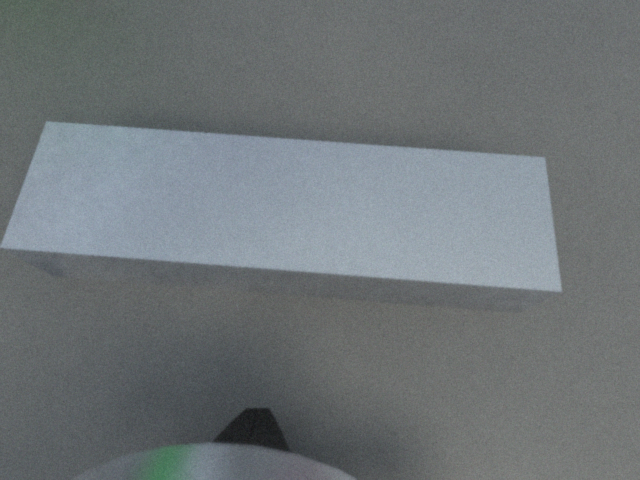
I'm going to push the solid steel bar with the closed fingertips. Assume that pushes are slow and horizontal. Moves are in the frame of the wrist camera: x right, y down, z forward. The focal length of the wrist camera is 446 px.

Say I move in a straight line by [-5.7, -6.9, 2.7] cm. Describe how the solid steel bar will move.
It slides, and turns clockwise by about 20° (seen from above).
